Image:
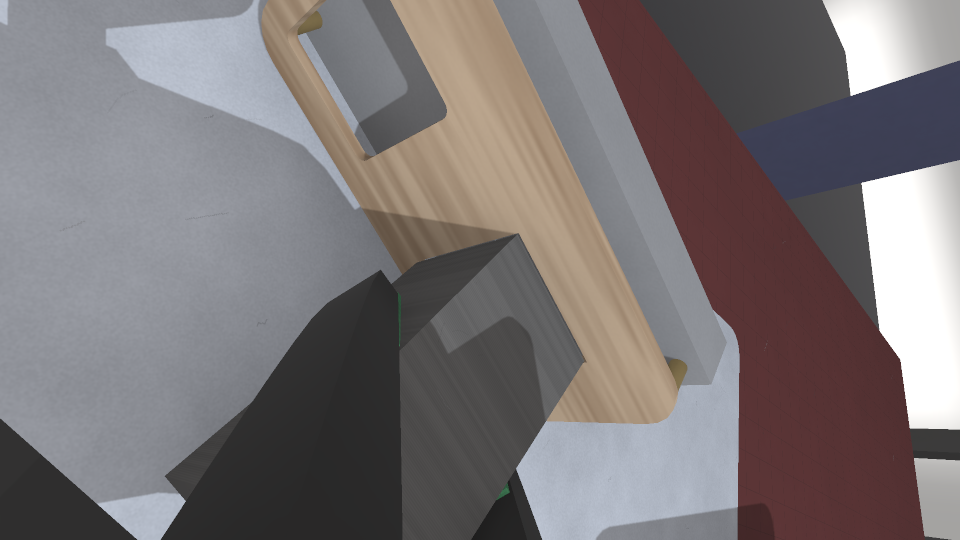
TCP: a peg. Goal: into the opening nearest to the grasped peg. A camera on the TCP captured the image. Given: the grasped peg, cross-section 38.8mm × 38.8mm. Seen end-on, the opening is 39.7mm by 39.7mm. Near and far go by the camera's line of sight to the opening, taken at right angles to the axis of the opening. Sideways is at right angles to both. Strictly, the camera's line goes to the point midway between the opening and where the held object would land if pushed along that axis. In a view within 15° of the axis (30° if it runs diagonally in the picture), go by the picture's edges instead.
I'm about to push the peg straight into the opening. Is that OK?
Yes. It's lined up and straight, so push it straight in.
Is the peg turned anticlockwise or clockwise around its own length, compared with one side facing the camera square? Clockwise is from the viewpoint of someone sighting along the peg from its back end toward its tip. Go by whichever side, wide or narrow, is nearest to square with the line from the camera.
Clockwise
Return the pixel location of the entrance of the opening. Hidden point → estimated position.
(496,309)
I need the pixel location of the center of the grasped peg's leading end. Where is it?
(496,309)
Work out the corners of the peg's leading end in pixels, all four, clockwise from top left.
(416,262), (517,234), (584,360), (479,367)
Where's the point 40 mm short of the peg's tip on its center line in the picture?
(406,409)
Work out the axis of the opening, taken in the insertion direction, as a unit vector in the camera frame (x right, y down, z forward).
[0.53, -0.52, 0.67]
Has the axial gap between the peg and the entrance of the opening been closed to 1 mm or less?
Yes
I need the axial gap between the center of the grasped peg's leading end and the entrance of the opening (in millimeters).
0 mm
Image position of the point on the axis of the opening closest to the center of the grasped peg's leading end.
(496,309)
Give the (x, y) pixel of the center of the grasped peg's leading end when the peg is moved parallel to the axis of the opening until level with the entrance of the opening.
(496,308)
